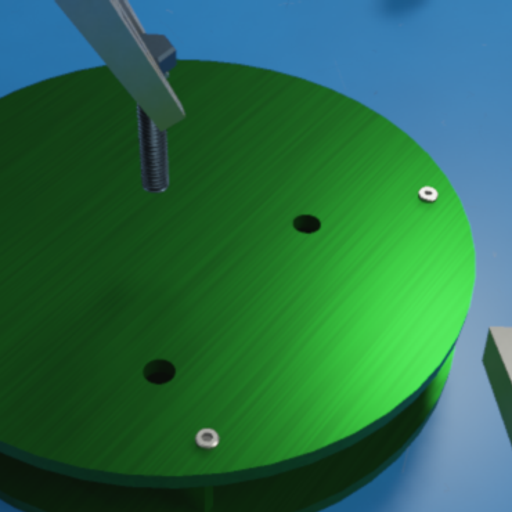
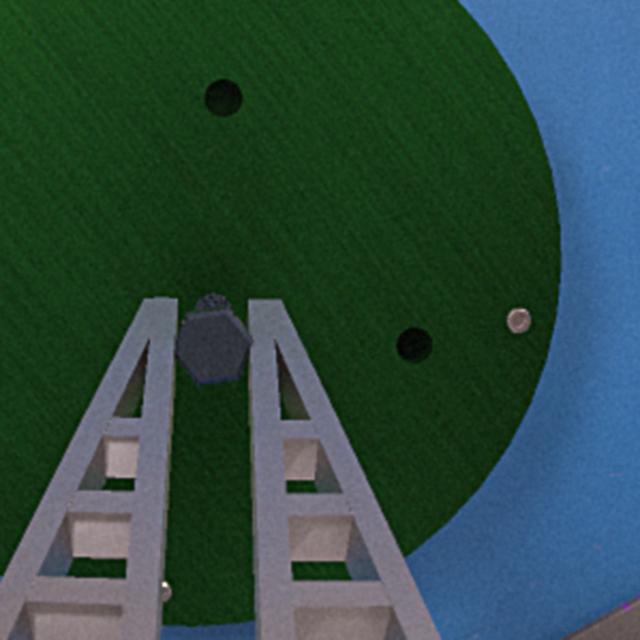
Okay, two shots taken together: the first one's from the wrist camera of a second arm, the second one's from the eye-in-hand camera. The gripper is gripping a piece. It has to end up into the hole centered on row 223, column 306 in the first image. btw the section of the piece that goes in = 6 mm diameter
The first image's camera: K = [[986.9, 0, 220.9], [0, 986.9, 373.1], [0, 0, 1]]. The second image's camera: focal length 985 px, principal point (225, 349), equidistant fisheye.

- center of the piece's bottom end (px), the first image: (155, 185)
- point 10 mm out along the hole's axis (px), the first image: (310, 191)
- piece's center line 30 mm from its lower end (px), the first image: (149, 64)
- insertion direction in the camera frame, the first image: [-0.02, 0.64, 0.77]
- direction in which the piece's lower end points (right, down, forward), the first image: [-0.01, 0.64, 0.77]
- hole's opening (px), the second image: (223, 98)
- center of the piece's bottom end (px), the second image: (213, 311)
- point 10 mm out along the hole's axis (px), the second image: (224, 93)
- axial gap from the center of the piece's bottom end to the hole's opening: 18.0 mm
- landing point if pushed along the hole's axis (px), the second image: (213, 297)
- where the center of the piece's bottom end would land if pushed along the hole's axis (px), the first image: (158, 245)

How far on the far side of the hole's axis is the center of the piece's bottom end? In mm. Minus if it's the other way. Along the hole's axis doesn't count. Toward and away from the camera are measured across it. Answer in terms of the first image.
-9.3

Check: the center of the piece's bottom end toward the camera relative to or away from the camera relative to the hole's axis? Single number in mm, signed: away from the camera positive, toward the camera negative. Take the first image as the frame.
-9.3

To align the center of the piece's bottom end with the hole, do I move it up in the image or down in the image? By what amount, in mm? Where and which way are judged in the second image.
up, 36.1 mm

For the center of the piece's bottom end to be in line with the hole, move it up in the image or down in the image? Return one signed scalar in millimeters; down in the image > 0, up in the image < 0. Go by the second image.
-36.1
